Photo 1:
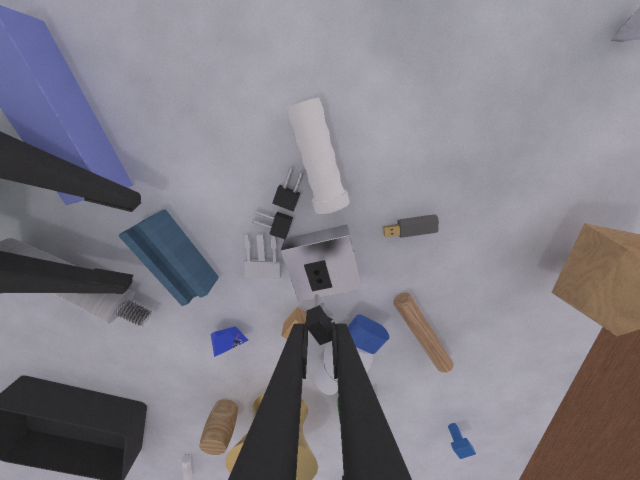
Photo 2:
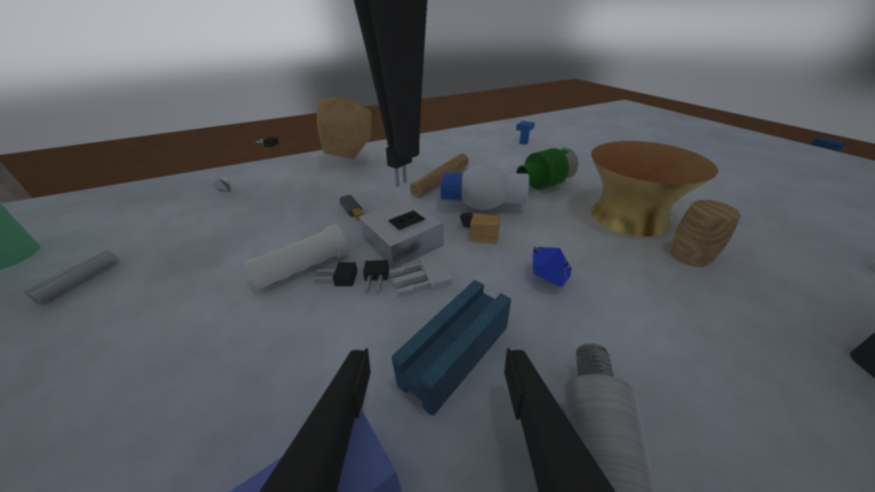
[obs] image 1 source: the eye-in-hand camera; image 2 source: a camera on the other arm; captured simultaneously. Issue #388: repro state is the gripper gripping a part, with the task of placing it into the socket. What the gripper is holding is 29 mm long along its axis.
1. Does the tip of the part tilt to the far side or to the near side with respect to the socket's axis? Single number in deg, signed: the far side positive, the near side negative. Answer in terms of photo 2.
-1.2
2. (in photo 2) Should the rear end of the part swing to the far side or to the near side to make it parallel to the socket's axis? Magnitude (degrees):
Near side, 1.2°
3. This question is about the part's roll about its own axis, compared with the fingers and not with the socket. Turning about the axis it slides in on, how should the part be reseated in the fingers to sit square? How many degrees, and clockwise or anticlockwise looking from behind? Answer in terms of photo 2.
28.3 degrees clockwise
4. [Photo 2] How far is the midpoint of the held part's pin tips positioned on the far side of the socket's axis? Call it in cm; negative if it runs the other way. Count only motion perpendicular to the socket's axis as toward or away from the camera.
0.1
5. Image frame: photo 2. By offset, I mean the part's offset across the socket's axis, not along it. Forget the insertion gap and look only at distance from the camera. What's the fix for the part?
Move it toward the camera.
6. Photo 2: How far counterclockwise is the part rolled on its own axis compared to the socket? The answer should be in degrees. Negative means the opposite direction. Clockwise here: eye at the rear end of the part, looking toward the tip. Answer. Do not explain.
14.0
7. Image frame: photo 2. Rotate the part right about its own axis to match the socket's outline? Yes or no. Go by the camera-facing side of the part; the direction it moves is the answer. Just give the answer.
No
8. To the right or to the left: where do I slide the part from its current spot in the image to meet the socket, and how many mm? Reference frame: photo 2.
To the right, 1 mm
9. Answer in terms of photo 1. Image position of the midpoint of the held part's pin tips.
(319, 300)
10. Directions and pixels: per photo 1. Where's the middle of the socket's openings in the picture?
(318, 277)
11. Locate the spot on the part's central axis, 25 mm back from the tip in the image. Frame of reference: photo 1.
(319, 328)
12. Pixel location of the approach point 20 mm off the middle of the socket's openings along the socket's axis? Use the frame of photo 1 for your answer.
(317, 292)
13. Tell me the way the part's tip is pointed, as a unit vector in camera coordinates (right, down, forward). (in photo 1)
[0.00, -0.45, 0.89]
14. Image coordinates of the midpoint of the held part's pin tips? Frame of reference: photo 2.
(401, 184)
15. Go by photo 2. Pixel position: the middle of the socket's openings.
(406, 218)
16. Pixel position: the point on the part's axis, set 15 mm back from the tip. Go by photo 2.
(400, 165)
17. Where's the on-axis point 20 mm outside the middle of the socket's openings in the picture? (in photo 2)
(404, 196)
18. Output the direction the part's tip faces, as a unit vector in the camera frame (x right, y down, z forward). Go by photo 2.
[0.00, 0.82, 0.58]
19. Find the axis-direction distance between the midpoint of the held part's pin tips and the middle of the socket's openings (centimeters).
3.0 cm
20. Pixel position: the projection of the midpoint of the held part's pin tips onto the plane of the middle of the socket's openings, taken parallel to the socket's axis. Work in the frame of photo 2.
(404, 217)
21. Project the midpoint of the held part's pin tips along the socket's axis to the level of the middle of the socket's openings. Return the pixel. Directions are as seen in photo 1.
(320, 276)
